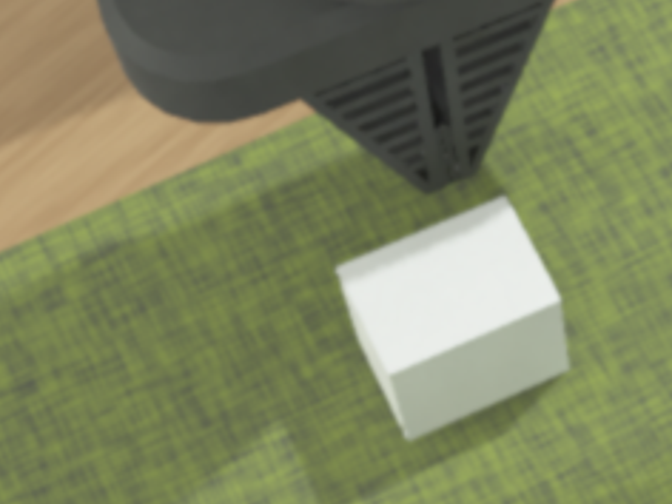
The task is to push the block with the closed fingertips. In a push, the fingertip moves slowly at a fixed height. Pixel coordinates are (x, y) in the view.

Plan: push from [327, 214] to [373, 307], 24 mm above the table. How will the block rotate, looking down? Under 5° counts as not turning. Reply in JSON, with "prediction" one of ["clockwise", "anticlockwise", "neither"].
{"prediction": "anticlockwise"}
